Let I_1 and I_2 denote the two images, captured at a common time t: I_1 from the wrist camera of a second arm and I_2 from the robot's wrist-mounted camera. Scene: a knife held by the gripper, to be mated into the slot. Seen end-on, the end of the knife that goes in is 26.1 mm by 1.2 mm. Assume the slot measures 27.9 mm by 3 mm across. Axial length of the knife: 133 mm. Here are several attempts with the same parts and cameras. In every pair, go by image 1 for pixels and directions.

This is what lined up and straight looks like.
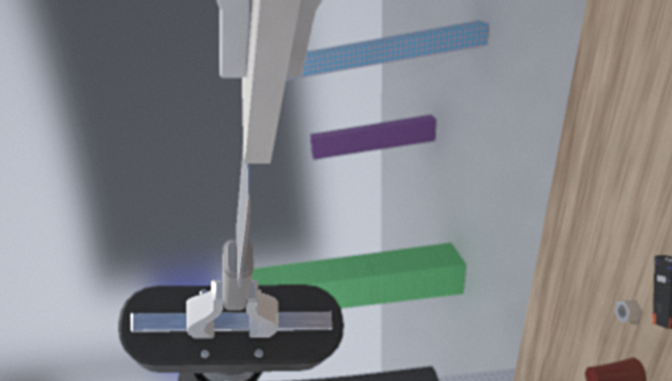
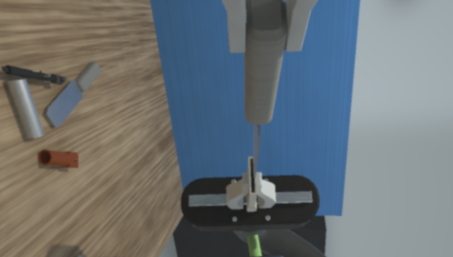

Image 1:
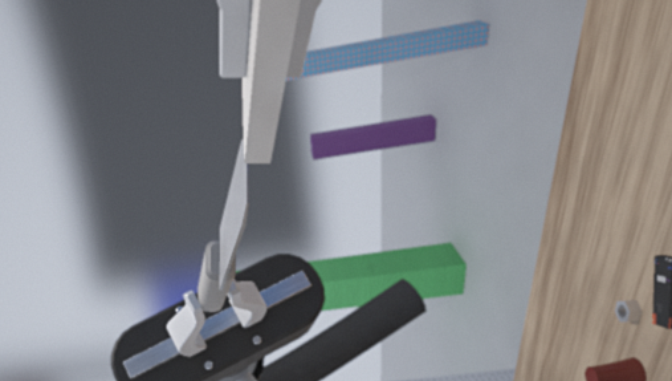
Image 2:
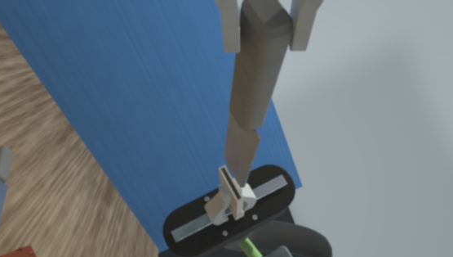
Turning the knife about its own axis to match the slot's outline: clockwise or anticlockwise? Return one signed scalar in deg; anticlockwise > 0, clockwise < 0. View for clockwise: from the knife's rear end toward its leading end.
-1
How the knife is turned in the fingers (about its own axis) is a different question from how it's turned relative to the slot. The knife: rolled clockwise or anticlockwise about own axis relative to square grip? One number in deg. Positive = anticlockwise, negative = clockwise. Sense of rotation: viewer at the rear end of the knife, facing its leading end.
+28
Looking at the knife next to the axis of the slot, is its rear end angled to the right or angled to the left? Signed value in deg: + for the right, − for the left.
-5
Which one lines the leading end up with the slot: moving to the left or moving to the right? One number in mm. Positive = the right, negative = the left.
+0.2
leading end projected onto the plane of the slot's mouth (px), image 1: (253, 111)

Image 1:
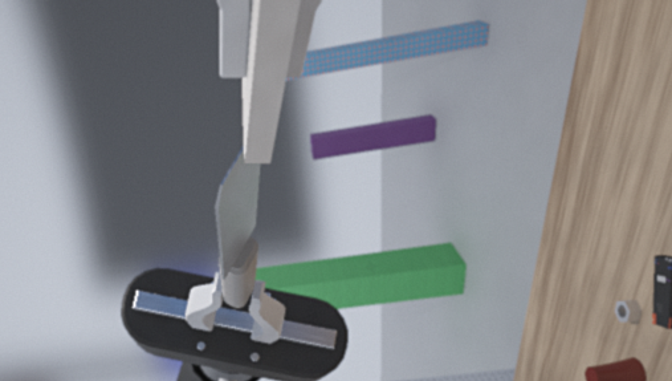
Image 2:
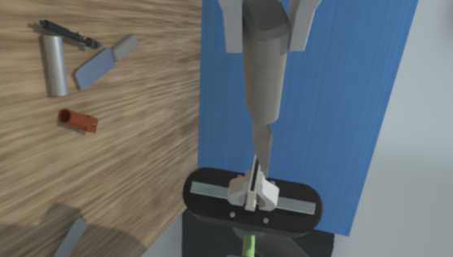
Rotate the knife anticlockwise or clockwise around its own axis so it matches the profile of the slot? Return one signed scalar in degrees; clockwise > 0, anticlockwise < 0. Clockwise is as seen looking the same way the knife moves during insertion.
+29
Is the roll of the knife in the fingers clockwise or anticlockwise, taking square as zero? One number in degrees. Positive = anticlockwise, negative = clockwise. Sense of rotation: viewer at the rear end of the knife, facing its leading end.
+17
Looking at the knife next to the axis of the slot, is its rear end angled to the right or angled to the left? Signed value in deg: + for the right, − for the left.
+2
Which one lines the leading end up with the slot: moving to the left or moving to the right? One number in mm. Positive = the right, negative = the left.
+2.7
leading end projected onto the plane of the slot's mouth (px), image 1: (243, 101)
